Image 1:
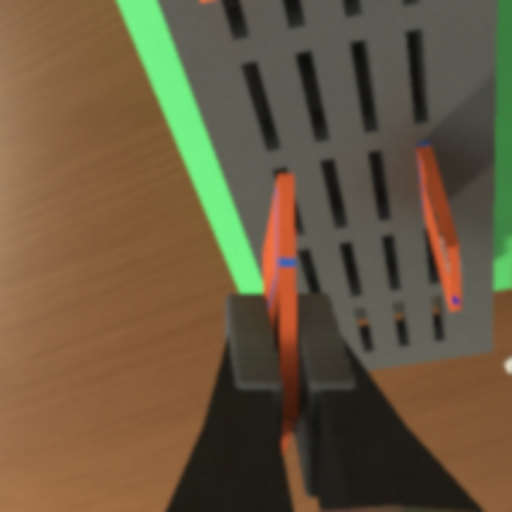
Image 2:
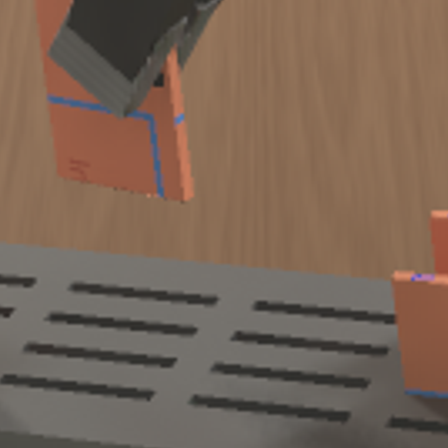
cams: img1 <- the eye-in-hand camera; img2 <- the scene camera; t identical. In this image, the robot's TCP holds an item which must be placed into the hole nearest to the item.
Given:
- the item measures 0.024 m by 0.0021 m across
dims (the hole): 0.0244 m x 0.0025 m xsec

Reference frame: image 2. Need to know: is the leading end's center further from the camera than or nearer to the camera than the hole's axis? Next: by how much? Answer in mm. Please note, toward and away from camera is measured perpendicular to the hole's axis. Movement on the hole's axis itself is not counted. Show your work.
Image 2: leading end at [125, 187], hole at [142, 294]
Image 1: leading end at [277, 213], hole at [262, 108]
Let g be the gap along the axis, d the offset away from image 2's camera, and s the offset to the right in image 2
s ≈ 0.1 mm
In image 2 it looks 15.9 mm out along the axis: 0.85 g + 0.53 d = 15.9
In image 1 it looks -0.1 mm across the axis (right is positive): -0.84 d - 0.54 s = -0.1
Solving: g = 18.7 mm, d = 0.1 mm
Answer: 0.1 mm further

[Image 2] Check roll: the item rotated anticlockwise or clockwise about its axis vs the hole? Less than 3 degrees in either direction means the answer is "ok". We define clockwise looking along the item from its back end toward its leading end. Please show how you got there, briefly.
Across its leading end, its midline runs from [62, 175] to [189, 200]
Matched to the hole, that would run from [52, 182] to [199, 192]
So it's rolled about 14° clockwise
Answer: clockwise

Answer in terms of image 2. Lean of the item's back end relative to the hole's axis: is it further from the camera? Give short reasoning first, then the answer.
If it were straight, the item would be seen about 60° from end-on
It's seen about 67° from end-on
Its back end leans 67 - 60 = 7° further from the camera, so its leading end points nearer to the camera
Answer: yes
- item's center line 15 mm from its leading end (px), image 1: [278, 314]
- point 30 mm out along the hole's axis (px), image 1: [289, 286]
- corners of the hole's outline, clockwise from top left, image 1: [240, 64], [256, 60], [281, 148], [267, 151]
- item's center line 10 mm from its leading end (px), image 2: [117, 125]
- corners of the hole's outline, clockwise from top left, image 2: [72, 282], [220, 297], [214, 306], [65, 291]
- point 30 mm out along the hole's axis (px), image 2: [113, 122]
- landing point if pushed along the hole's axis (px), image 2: [143, 293]
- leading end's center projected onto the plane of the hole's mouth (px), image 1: [261, 108]
